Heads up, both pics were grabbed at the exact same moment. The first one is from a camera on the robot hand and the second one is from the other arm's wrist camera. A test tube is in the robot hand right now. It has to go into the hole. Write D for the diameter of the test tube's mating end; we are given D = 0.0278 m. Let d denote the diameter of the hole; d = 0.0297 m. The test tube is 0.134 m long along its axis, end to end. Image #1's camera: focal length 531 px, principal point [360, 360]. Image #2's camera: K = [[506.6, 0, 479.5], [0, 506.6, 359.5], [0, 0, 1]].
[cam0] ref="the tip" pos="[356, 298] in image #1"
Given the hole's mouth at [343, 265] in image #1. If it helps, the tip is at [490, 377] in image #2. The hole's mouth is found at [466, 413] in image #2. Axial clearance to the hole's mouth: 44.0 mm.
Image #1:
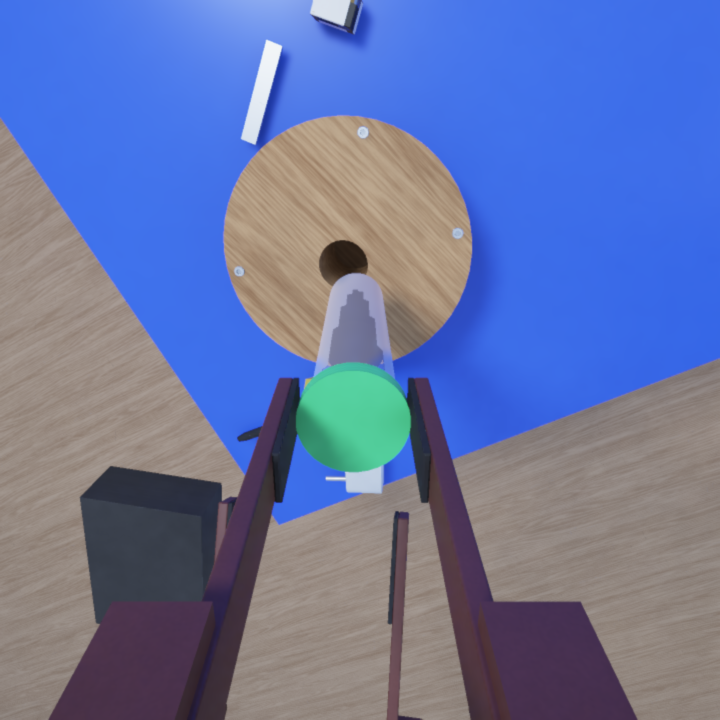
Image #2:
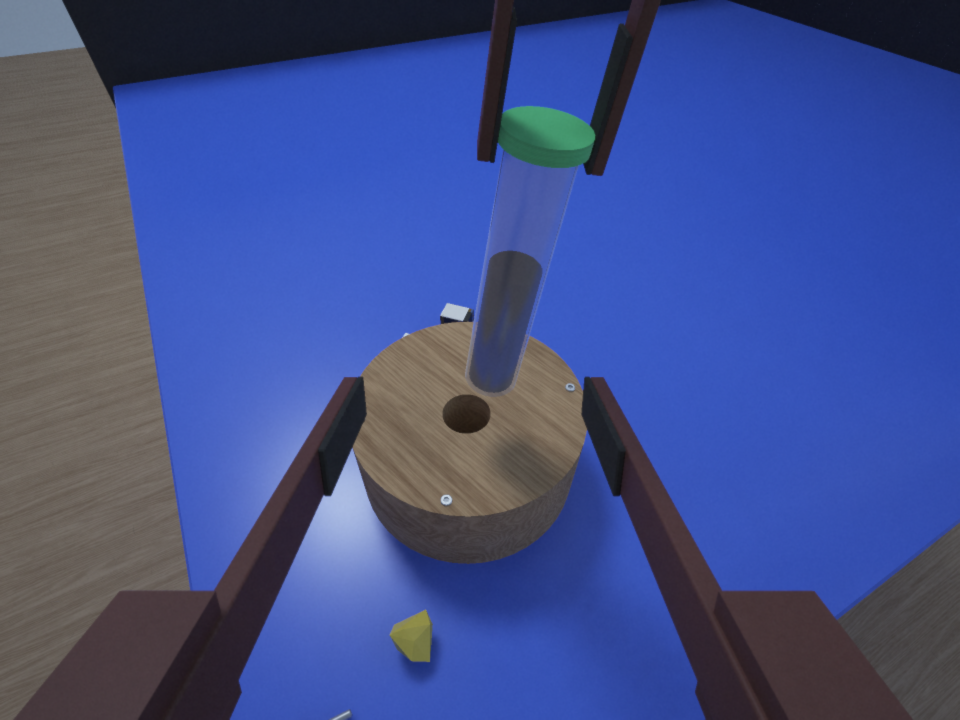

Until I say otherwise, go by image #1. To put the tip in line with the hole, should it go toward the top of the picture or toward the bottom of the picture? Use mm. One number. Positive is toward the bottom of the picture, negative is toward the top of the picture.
-8
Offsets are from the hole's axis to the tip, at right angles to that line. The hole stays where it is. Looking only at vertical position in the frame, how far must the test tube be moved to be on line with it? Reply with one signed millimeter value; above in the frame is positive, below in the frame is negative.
+8 mm
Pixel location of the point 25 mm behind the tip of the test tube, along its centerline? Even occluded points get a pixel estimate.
[355, 312]
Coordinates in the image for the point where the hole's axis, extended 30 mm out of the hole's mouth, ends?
[335, 276]
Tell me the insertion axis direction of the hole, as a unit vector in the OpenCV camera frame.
[0.11, -0.37, 0.92]
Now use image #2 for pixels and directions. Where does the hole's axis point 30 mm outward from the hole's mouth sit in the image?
[466, 382]
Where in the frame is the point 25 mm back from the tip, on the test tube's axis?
[497, 345]
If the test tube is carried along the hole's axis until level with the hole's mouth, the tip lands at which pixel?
[488, 424]
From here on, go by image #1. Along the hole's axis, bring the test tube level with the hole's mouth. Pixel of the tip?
[365, 279]
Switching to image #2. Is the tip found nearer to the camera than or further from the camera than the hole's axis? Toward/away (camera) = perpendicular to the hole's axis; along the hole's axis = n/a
Nearer
